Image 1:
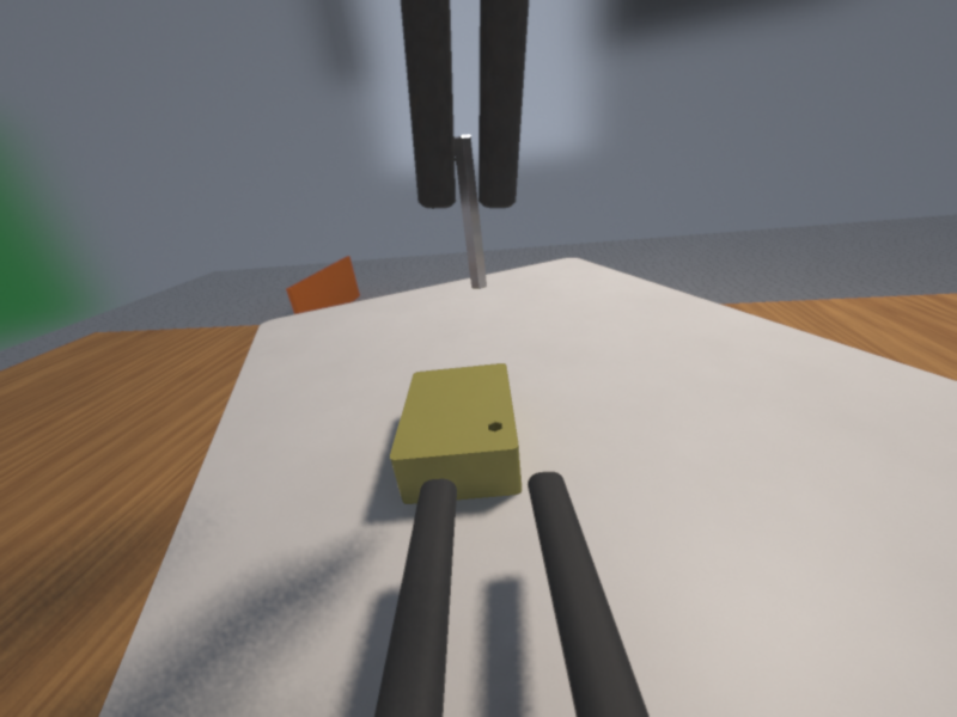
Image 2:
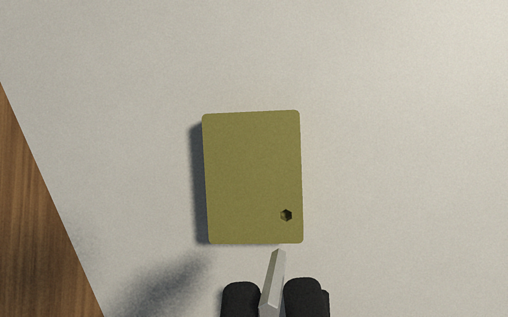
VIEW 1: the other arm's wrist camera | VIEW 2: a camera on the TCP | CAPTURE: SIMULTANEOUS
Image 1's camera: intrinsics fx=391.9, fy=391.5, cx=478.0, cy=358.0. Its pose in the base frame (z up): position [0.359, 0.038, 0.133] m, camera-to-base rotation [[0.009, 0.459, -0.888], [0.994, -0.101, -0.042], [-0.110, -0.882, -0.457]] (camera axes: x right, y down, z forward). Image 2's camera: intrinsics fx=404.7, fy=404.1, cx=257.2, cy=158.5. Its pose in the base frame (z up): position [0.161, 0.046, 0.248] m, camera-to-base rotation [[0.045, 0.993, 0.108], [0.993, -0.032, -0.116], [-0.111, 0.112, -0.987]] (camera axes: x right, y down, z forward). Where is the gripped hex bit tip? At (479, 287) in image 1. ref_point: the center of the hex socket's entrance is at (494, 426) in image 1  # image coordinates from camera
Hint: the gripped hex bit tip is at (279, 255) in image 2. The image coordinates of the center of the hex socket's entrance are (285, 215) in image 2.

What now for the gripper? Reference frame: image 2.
It's lined up and straight, so guide it straight in.
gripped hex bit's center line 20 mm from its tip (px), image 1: (472, 231)
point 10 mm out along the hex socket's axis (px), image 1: (492, 407)
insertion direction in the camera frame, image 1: [0.11, 0.88, 0.46]
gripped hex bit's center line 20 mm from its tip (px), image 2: (275, 274)
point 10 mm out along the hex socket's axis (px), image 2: (285, 220)
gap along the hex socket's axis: 64.4 mm
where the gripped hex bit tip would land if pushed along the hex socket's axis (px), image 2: (286, 215)
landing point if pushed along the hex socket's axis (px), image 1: (495, 426)

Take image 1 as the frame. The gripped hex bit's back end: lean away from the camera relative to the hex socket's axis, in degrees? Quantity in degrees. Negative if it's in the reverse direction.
1
